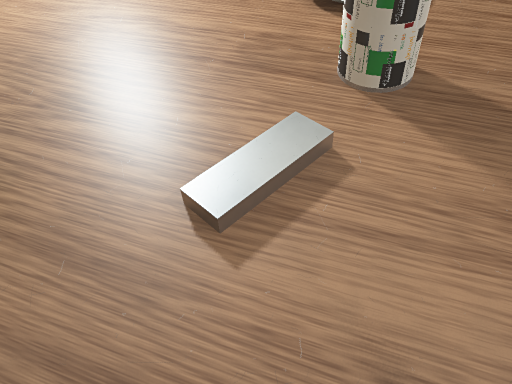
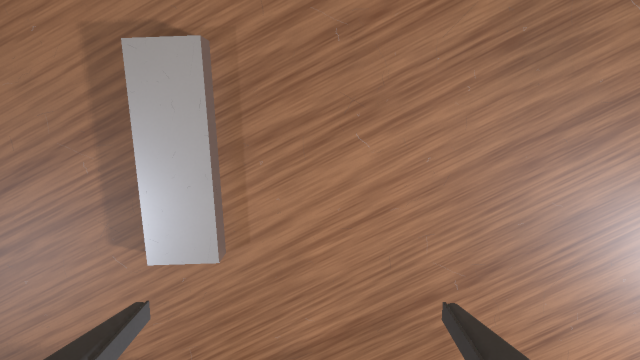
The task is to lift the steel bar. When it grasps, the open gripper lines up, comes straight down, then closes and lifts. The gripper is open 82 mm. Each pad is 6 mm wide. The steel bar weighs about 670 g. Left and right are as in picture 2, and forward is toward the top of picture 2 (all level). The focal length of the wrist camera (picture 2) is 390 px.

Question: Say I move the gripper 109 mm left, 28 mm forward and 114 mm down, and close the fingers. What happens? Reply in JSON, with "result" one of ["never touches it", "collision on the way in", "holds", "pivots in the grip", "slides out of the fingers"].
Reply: {"result": "collision on the way in"}
